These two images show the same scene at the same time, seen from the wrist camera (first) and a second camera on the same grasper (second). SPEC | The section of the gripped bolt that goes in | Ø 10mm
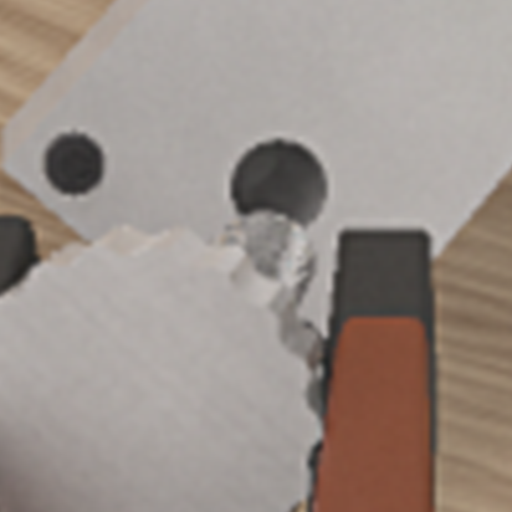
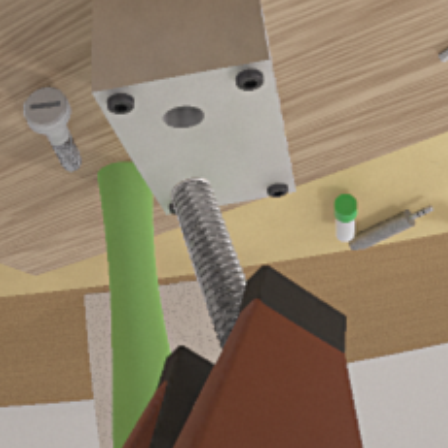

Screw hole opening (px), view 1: (279,187)
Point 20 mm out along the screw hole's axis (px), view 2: (191,189)
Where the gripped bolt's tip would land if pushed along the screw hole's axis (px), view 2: (182,104)
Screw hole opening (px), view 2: (183,117)
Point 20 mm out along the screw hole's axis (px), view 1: (307,214)
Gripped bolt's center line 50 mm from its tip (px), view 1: (171,379)
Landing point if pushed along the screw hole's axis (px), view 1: (236,224)
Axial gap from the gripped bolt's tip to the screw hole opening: 2.3 cm
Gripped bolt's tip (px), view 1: (265,260)
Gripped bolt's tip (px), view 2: (190,190)

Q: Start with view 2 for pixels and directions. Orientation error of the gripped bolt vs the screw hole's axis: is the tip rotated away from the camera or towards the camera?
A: Away
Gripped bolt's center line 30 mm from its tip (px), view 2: (229,300)

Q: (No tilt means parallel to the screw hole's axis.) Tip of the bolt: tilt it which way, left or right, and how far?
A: 9° to the right

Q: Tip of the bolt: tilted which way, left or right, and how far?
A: 9° to the left

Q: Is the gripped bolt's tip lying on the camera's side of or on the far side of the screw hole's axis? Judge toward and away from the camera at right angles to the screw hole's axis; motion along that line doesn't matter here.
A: Camera's side

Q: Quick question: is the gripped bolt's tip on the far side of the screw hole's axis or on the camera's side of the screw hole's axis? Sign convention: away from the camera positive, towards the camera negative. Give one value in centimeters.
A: -0.6
